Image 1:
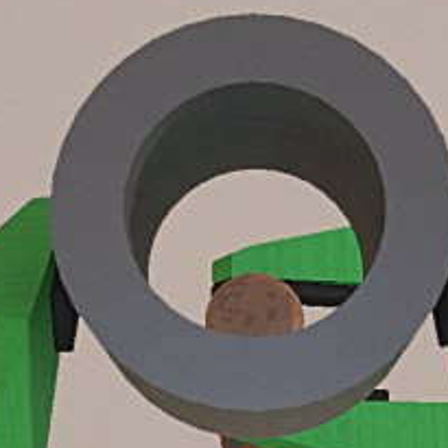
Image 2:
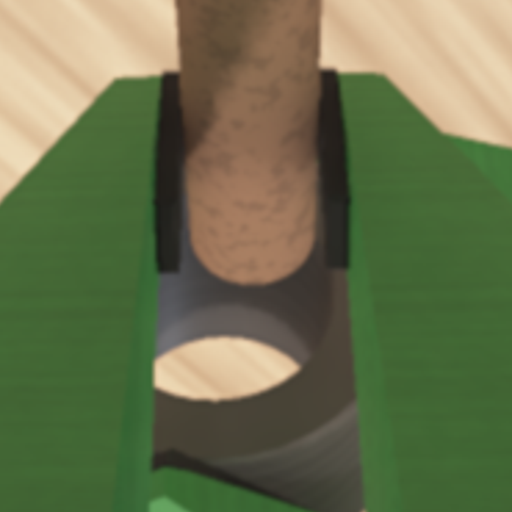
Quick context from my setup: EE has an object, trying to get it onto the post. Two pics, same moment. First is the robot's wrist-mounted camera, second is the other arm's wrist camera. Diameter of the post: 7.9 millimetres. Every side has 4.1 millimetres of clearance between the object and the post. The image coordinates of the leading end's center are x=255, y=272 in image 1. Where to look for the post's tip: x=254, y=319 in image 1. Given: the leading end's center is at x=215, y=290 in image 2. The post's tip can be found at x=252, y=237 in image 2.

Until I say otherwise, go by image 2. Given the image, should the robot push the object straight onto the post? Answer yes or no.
Yes. It's lined up and straight, so guide it straight on.
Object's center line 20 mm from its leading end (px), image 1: x=255, y=213
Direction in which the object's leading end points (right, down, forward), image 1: [-0.03, 0.19, 0.98]
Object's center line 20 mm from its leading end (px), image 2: x=222, y=421
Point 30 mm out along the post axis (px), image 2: x=256, y=437
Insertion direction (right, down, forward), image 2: [0.02, -0.55, -0.84]
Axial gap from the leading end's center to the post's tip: 6.6 mm
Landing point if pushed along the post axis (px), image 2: x=213, y=240
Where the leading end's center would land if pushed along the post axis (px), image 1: x=256, y=288
